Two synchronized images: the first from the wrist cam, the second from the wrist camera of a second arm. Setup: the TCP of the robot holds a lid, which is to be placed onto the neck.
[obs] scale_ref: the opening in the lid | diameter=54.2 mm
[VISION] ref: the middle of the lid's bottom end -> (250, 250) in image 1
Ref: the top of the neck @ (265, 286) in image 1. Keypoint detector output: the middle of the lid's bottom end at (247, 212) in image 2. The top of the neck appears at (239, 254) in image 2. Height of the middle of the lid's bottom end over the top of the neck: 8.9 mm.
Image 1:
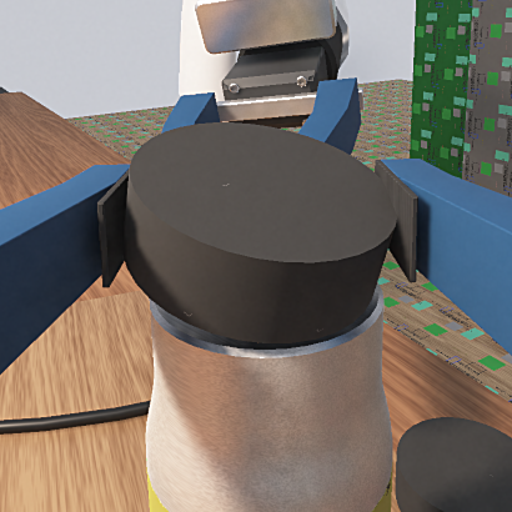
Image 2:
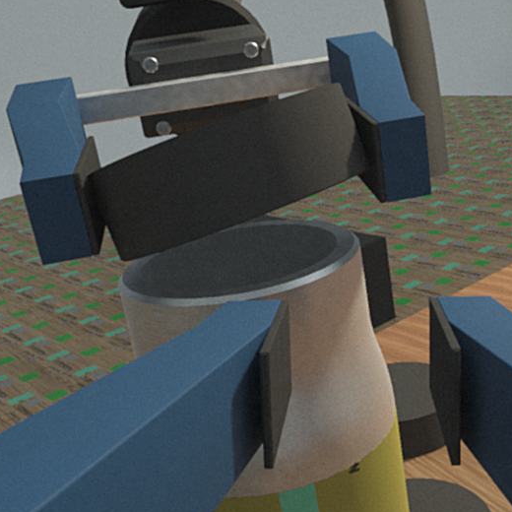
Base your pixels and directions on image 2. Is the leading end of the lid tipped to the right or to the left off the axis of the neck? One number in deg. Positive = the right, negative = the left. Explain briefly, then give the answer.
Leading end at (247, 212)
10 mm back along its center line: (230, 169)
If it were straight, that would be at (239, 168)
The difference has a component of 9.0 px to the left
At about 4.67 px/mm, that's 9.0 / 4.67 = 1.9 mm
Its back end leans asin(1.9 / 10) = 11° that way, so its leading end points to the right
=> 11
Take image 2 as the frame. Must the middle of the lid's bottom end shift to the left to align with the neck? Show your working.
Leading end at (247, 212), neck at (239, 254)
Gap along the axis ≈ 8.9 mm
Pushed straight on, it lands at (254, 251)
Its miss has a component of 15.2 px to the right
Scale that way ≈ 4.55 px/mm
Offset = 15.2 / 4.55 = 3.3 mm
=> Yes
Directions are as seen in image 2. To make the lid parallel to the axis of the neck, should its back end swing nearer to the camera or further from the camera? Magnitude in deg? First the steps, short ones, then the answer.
Leading end at (247, 212)
10 mm back along its center line: (230, 169)
If it were straight, that would be at (239, 168)
The difference has a component of 1.7 px further from the camera
At about 0.89 px/mm, that's 1.7 / 0.89 = 1.9 mm
Its back end leans asin(1.9 / 10) = 11° that way, so its leading end points nearer to the camera
=> 11° nearer
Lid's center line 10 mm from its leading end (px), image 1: (258, 213)
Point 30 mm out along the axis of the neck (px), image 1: (263, 160)
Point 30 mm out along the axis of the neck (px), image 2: (214, 119)
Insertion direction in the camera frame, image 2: [0.13, 0.94, 0.32]
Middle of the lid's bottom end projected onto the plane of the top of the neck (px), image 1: (251, 286)
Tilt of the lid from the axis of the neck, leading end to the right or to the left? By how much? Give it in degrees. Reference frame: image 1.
11° left
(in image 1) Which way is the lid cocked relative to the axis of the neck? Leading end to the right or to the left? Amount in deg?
11° left
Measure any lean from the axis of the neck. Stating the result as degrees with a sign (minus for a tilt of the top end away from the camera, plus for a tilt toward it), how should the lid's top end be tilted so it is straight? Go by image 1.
-12°
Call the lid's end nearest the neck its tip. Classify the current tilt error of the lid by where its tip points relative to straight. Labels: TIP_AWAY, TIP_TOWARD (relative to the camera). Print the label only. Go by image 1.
TIP_AWAY
